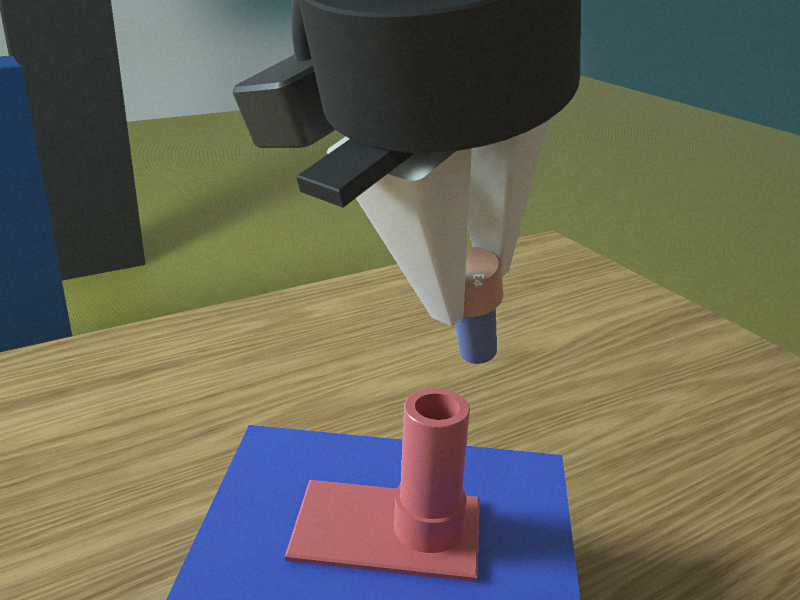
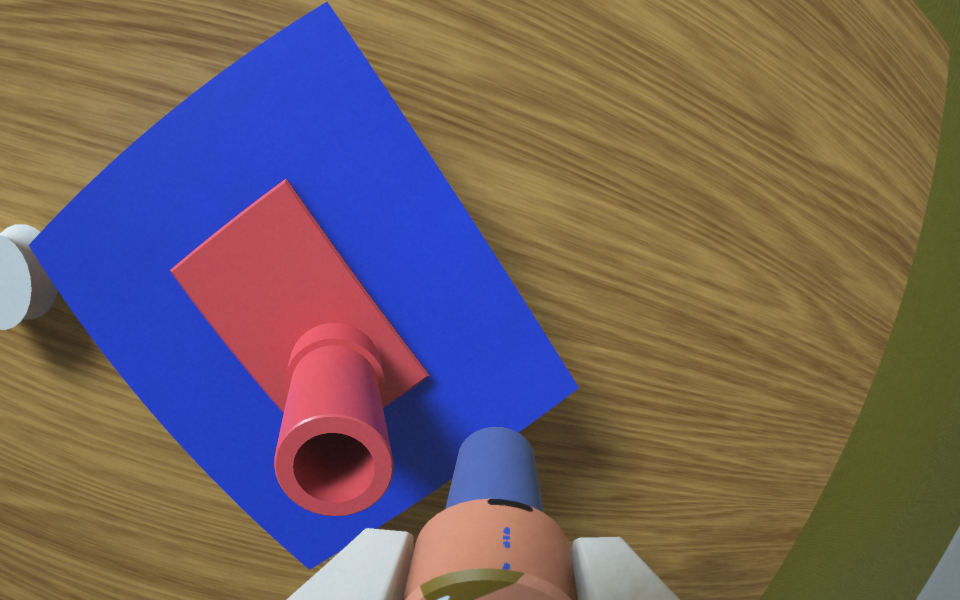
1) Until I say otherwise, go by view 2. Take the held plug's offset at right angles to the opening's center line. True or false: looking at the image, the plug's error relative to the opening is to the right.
True
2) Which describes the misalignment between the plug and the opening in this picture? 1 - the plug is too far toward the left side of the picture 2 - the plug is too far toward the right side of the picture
2
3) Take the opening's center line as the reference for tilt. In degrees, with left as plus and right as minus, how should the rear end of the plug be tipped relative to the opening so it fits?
-17°
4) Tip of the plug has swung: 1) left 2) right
2
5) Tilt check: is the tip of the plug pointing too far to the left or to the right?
right
